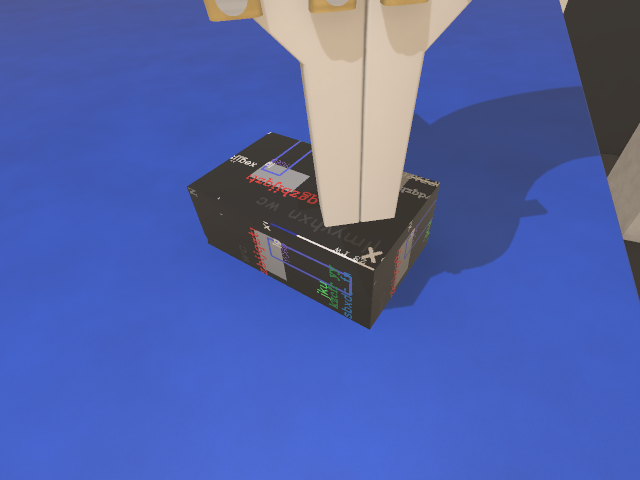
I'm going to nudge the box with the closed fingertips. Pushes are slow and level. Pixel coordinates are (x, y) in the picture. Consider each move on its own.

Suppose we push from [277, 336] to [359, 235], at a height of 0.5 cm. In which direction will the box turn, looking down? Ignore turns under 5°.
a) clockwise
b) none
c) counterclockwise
c

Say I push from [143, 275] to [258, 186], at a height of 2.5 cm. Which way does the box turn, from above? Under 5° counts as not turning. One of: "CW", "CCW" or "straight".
CW

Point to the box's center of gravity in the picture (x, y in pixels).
[312, 216]

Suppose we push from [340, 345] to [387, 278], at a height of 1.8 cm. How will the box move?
It slides, and turns counterclockwise by about 15° (seen from above).

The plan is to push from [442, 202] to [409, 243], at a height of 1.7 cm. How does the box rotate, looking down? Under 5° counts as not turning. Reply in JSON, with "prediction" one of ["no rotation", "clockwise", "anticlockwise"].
{"prediction": "clockwise"}

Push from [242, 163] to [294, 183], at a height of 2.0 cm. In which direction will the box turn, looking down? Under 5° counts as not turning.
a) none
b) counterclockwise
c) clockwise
c

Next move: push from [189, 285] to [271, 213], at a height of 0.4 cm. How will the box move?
It slides, and turns clockwise by about 40° (seen from above).

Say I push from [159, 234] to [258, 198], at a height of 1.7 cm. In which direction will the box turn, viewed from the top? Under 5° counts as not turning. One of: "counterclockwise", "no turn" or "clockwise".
clockwise

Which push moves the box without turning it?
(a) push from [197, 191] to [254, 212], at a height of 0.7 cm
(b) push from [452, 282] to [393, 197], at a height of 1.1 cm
(a)

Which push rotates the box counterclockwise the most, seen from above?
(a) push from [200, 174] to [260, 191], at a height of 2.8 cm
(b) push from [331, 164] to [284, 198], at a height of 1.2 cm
(b)

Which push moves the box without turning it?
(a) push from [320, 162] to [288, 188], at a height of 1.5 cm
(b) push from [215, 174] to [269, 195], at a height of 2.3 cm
(b)

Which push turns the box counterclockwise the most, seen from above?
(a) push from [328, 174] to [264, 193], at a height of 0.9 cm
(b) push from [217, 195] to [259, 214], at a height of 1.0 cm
(a)
